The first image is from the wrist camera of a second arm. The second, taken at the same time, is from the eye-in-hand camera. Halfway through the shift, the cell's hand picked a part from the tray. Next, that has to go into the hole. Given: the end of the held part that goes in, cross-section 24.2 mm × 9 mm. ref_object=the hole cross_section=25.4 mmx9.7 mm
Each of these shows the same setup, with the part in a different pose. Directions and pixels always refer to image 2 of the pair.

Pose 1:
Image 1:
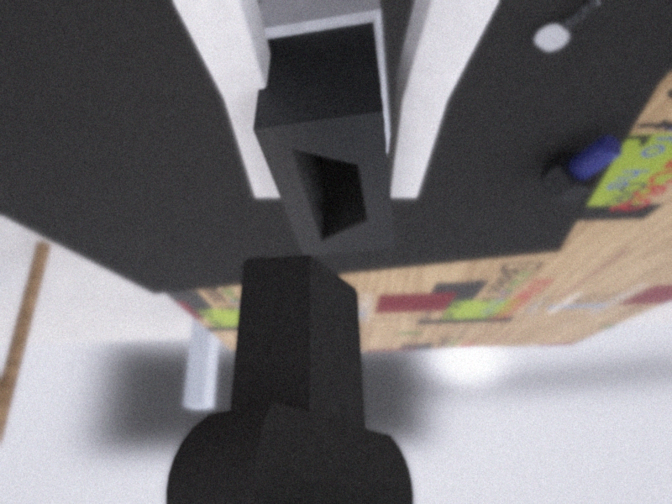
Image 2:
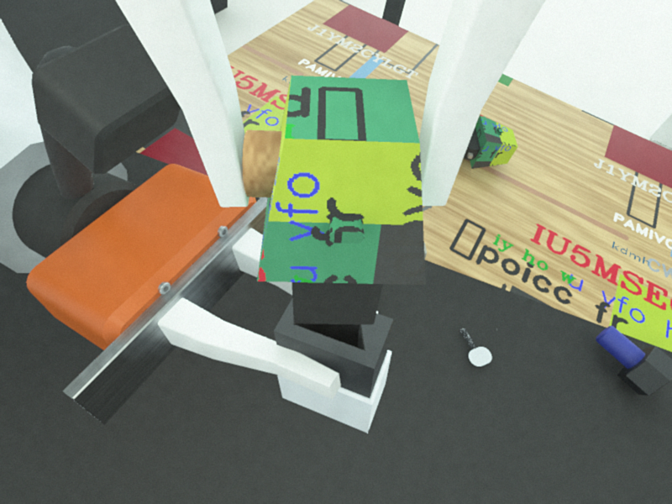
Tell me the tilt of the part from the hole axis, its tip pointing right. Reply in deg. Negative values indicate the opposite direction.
-3
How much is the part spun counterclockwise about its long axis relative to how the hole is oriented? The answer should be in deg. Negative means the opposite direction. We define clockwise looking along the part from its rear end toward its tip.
23
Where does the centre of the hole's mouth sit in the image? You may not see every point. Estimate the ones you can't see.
(334, 324)

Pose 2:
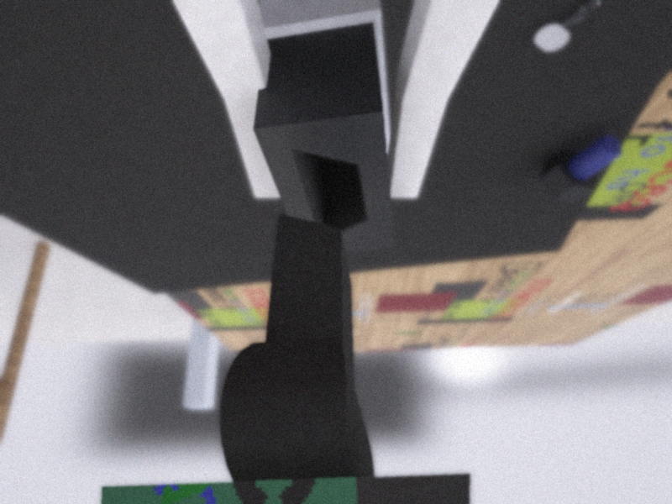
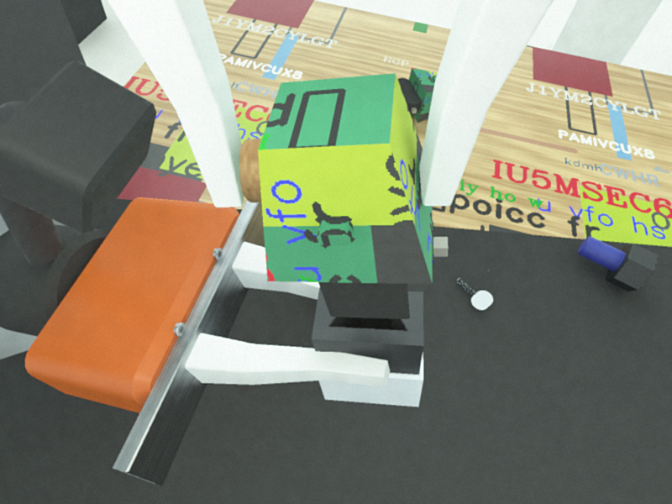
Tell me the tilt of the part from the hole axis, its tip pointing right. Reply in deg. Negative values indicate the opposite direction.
4
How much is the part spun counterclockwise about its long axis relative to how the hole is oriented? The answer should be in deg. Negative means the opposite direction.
-1
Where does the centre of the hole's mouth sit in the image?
(368, 315)
